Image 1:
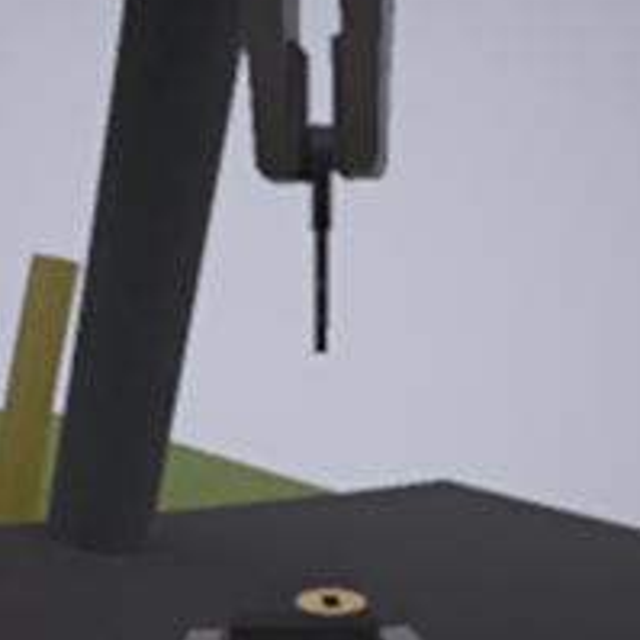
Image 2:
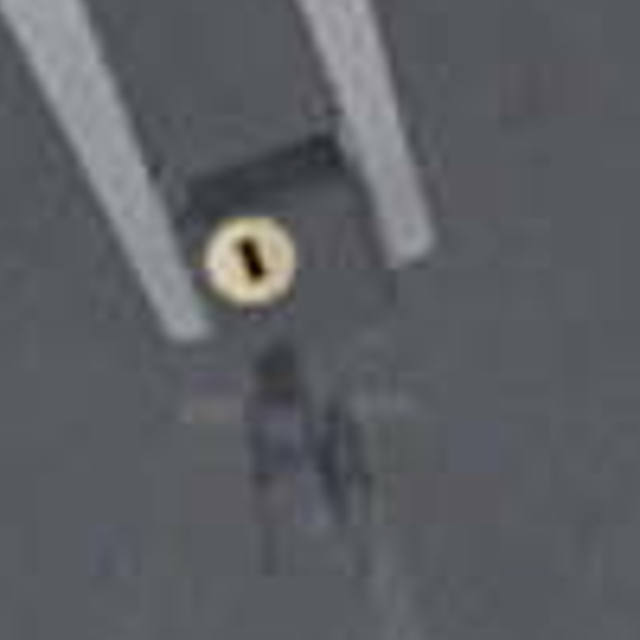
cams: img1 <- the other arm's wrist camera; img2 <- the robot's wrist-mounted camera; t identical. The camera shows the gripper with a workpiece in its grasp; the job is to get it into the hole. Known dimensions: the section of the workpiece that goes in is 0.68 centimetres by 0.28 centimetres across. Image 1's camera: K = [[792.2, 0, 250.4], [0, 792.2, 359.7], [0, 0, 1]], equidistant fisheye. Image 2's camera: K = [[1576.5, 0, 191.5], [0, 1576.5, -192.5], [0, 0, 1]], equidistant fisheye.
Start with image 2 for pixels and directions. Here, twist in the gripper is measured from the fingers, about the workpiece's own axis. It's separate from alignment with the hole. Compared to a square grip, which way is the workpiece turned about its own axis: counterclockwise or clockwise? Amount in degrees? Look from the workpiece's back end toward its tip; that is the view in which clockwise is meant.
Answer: Can't tell exactly from this view: probably between 3.0° counterclockwise and 38.0° counterclockwise. I'd look again from closer, or from another side.

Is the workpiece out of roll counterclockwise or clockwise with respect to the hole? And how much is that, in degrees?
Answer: Can't tell exactly from this view: somewhere between 34.0° clockwise and 1.0° counterclockwise. A closer look or another angle would help.

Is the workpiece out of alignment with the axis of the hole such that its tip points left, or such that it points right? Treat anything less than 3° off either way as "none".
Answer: none

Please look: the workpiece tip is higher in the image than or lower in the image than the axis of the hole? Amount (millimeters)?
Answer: 0.2 mm higher

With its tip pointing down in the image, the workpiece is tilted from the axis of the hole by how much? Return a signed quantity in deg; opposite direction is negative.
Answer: 0.0
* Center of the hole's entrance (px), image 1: (330, 601)
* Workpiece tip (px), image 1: (320, 353)
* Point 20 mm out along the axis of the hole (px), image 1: (333, 496)
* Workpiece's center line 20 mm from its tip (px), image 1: (321, 241)
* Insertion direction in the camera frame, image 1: [0.00, 1.00, 0.03]
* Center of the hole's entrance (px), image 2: (251, 260)
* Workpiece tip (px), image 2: (285, 352)
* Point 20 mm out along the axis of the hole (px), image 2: (256, 296)
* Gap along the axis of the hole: 45.9 mm
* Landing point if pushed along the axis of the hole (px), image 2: (268, 259)
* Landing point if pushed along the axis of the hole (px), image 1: (317, 600)
